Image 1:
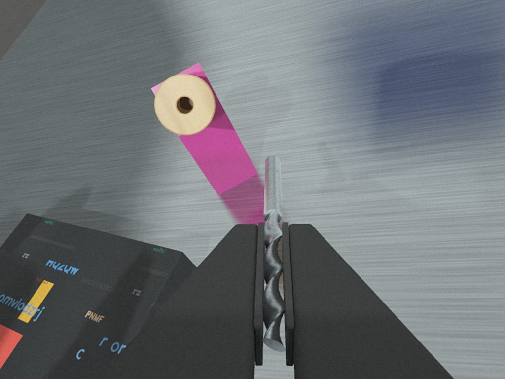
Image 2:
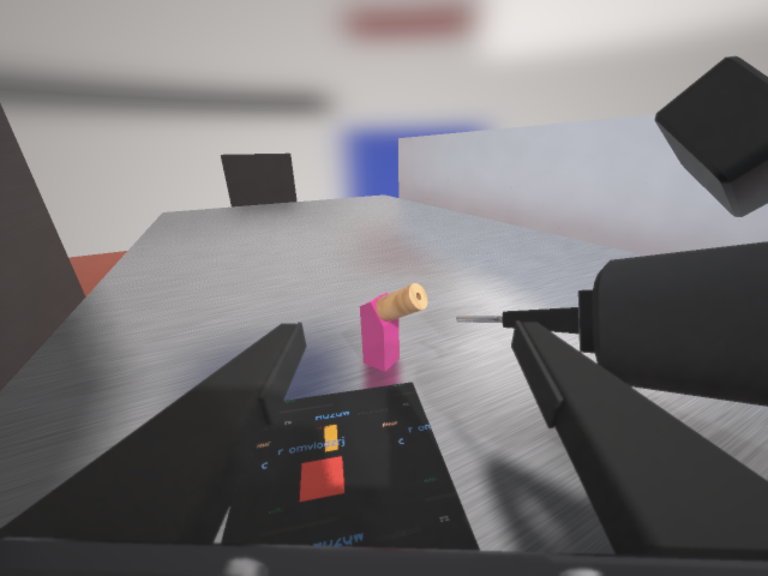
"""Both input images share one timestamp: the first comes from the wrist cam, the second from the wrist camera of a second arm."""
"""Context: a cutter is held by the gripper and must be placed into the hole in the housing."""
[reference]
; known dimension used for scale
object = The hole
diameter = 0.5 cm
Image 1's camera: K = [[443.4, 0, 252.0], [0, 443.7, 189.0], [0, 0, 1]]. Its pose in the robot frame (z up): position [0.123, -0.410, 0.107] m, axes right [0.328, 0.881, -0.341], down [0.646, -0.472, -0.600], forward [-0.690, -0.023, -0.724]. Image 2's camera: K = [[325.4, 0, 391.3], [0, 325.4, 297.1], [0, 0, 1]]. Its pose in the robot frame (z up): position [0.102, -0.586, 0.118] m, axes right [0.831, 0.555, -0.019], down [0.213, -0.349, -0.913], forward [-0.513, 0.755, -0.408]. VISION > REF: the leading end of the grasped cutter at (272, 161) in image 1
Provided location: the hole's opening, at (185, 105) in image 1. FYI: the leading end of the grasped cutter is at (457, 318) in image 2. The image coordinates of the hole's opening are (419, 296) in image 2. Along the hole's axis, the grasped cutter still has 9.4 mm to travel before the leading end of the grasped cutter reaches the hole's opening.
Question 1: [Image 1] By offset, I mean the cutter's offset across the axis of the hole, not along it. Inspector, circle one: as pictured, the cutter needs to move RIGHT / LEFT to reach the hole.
Left
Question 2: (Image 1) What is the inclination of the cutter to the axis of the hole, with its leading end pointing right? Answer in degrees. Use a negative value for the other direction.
+8
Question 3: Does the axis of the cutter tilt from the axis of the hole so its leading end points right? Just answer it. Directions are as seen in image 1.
yes
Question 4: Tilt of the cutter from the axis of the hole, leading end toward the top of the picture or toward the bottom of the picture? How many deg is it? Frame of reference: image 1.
15 degrees up
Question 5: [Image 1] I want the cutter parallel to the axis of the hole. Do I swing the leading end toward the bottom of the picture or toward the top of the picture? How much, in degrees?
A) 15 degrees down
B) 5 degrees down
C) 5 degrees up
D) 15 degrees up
A
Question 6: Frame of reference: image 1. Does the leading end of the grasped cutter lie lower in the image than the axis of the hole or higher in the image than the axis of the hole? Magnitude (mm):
15.8 mm lower
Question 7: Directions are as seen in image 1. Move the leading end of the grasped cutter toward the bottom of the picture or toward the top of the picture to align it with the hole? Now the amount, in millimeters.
15.8 mm up
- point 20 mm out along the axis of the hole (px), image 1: (181, 109)
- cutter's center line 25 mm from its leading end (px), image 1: (273, 206)
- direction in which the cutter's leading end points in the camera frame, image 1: [0.04, -0.49, 0.87]
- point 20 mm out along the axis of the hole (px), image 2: (444, 286)
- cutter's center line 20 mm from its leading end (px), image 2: (482, 319)
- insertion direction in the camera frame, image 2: [-0.70, 0.29, 0.65]
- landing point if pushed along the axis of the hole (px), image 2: (446, 322)
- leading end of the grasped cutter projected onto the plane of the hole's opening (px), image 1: (268, 156)
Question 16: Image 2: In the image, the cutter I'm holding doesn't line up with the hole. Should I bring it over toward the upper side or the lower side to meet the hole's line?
upper
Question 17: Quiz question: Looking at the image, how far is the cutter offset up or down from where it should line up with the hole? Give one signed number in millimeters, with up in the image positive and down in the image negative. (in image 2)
-21.9 mm
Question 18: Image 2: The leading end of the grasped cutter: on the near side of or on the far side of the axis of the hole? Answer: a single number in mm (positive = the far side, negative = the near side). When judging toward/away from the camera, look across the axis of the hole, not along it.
+20.0
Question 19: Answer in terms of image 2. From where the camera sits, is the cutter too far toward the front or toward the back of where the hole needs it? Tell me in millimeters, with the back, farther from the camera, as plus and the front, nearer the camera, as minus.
+20.0 mm
